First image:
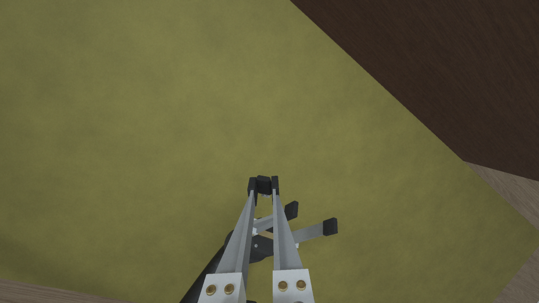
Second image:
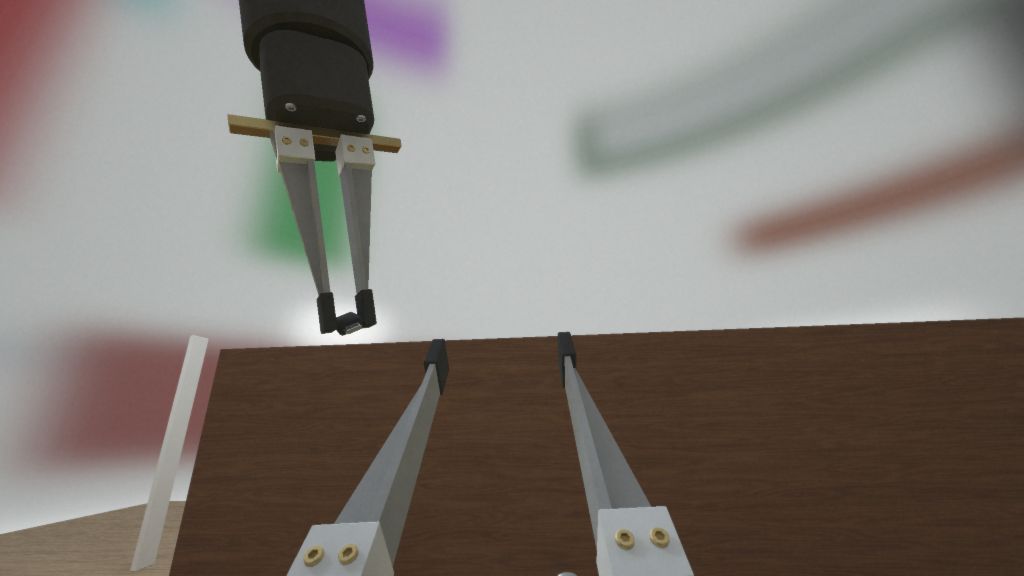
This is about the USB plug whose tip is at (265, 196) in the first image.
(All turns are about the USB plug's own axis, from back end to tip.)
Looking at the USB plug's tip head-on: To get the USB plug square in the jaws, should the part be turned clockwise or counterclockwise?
Clockwise
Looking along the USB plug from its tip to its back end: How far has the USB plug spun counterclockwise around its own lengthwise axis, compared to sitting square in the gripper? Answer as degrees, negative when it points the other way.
17
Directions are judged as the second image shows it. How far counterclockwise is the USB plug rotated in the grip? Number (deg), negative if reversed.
17
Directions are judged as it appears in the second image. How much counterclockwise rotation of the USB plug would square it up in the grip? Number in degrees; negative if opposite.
-17
